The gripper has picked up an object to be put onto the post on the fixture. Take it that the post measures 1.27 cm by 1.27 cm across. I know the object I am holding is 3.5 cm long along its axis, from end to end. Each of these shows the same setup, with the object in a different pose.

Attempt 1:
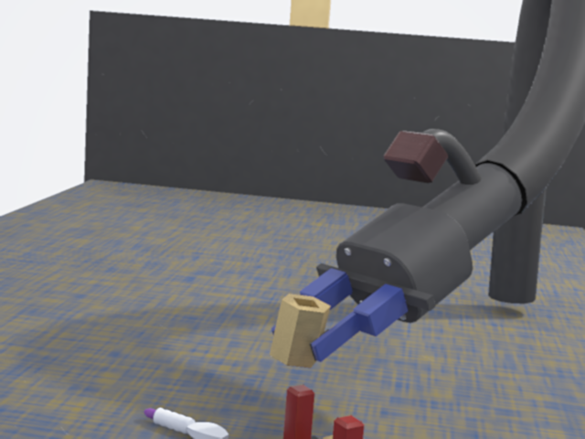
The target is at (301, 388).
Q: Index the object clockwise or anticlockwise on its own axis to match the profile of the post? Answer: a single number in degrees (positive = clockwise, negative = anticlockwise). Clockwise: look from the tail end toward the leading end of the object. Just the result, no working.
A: -18
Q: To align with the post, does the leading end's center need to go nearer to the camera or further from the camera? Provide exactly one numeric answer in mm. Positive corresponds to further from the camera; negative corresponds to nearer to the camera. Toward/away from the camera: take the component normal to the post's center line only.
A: 3.6
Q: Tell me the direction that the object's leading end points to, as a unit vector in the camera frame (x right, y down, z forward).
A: [-0.21, 0.95, 0.22]
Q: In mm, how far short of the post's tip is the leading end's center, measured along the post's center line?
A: 19.6 mm

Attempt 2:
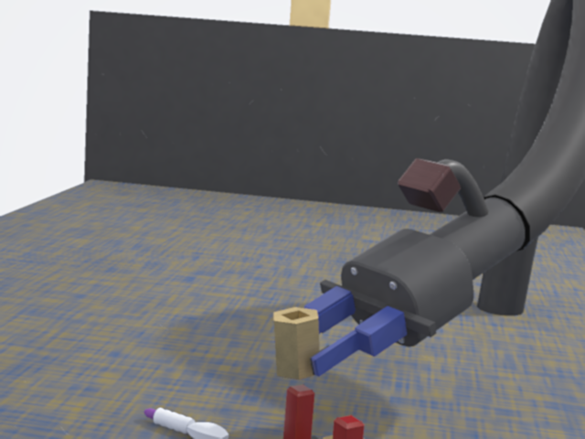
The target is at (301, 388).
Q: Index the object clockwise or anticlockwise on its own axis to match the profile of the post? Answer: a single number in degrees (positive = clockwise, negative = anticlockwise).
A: 0
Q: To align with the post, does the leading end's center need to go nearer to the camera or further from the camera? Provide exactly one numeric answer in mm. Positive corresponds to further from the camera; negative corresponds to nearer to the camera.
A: -3.9
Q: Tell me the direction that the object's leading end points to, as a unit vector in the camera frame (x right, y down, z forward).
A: [0.05, 0.97, 0.23]
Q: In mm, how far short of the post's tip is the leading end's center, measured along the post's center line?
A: 9.5 mm

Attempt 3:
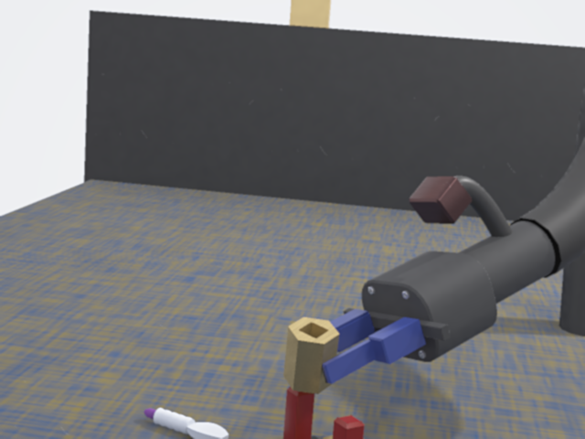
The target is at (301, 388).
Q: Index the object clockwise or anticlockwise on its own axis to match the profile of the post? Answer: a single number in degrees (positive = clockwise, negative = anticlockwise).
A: 21
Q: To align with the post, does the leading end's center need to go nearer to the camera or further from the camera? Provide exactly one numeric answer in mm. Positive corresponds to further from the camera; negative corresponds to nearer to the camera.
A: 0.6
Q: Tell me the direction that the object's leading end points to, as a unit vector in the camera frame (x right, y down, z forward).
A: [-0.09, 0.90, 0.42]
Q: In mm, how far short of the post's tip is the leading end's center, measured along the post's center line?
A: 5.6 mm

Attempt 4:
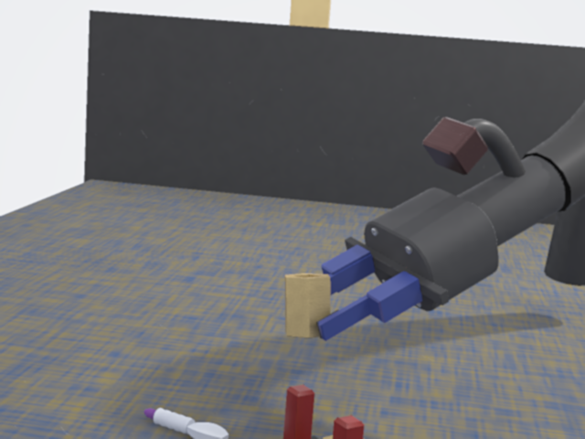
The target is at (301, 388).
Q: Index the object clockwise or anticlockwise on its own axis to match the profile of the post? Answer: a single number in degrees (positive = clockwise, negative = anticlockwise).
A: 1
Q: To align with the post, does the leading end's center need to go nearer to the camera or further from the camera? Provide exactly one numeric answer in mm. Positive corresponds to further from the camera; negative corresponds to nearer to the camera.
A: -6.7
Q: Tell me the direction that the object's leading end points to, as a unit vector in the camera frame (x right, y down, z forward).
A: [0.01, 1.00, 0.05]
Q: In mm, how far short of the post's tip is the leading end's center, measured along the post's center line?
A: 31.7 mm

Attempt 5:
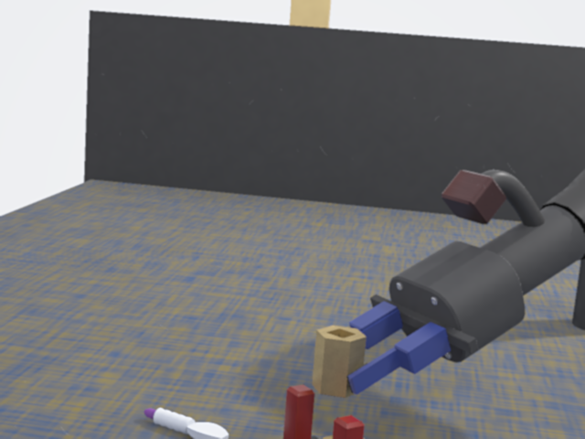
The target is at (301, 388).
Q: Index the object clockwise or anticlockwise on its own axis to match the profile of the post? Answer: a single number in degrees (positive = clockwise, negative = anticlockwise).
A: 16
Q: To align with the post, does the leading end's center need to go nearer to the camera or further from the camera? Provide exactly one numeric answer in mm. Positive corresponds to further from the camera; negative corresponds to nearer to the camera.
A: -4.0
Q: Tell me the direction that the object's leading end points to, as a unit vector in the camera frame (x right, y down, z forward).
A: [-0.07, 0.98, 0.19]
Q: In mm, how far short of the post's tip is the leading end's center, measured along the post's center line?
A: 0.2 mm

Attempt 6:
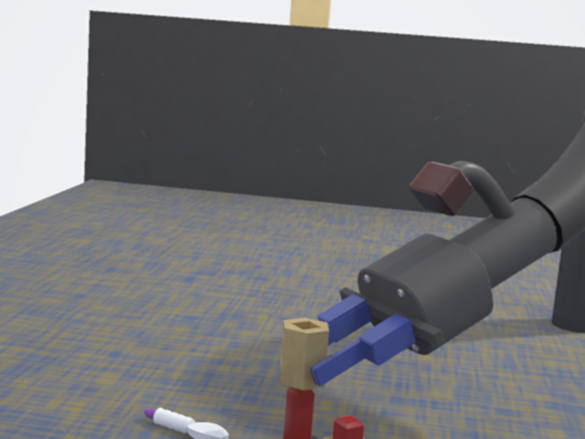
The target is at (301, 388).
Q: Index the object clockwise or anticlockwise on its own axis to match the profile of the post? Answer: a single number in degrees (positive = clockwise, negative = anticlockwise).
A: 0
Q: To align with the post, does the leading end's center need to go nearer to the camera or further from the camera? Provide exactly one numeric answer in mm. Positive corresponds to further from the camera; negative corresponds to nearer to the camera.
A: 0.0
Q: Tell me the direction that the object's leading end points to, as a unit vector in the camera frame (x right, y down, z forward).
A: [-0.07, 0.98, 0.19]
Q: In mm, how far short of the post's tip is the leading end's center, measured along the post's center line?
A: 4.4 mm

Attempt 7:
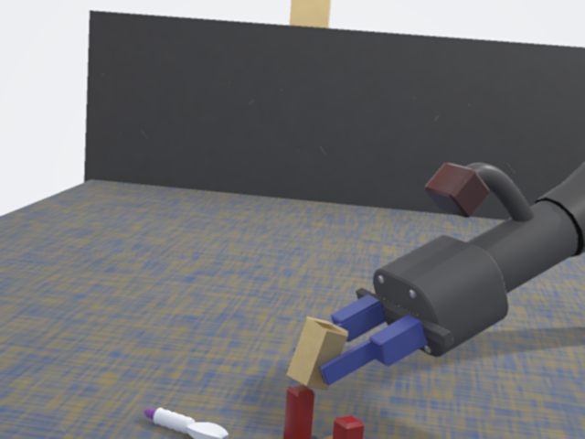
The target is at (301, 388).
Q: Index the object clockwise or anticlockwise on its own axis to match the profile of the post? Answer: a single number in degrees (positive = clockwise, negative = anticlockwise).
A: -7
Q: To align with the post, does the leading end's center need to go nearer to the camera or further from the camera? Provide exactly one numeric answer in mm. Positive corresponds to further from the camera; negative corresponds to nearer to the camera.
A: -2.2
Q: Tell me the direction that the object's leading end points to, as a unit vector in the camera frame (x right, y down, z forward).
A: [-0.34, 0.94, 0.09]
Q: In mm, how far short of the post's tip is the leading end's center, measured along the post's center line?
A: 4.5 mm
